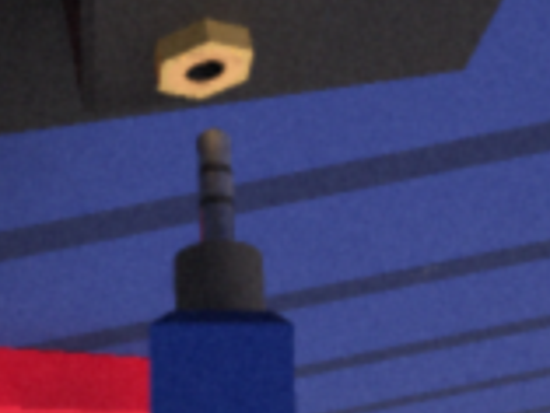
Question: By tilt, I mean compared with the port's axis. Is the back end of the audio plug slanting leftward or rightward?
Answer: It slants leftward.

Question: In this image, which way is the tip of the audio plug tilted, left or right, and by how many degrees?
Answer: Right, 9.0 degrees

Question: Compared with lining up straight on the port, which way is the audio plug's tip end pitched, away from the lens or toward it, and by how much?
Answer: Away from the lens, 4.8°

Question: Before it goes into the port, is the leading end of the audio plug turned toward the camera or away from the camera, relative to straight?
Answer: away

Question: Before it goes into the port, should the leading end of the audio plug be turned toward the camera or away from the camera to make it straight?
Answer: toward

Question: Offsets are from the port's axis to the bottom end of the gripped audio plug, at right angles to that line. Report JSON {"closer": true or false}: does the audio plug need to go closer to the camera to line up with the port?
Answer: {"closer": true}
